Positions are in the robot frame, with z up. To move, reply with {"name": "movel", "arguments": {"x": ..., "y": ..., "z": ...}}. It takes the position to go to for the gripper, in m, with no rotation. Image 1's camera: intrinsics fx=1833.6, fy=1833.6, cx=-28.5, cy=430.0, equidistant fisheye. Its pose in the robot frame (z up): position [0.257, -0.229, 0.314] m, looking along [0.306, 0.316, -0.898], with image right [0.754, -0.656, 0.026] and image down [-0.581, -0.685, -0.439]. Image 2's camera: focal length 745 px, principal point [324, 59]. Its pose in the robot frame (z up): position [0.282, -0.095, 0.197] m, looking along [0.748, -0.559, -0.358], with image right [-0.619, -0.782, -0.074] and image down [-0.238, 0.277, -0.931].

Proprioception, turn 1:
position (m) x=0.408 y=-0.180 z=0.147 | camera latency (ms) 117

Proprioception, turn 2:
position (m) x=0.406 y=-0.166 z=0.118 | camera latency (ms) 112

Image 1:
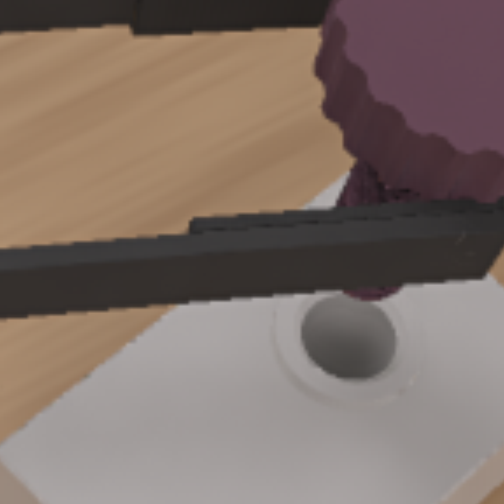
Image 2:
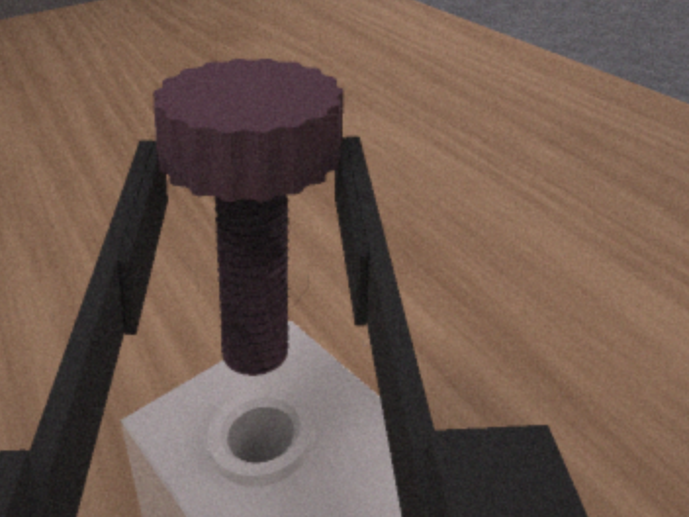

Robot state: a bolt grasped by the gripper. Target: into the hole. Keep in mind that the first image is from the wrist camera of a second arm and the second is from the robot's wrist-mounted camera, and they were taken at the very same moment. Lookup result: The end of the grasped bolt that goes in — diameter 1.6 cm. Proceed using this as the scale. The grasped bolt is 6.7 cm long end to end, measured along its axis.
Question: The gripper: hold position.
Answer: {"name": "movel", "arguments": {"x": 0.406, "y": -0.166, "z": 0.118}}

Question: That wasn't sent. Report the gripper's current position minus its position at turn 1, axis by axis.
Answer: x=-0.002 y=0.014 z=-0.029

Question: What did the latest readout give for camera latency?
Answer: 112 ms

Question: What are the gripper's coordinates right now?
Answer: x=0.406 y=-0.166 z=0.118
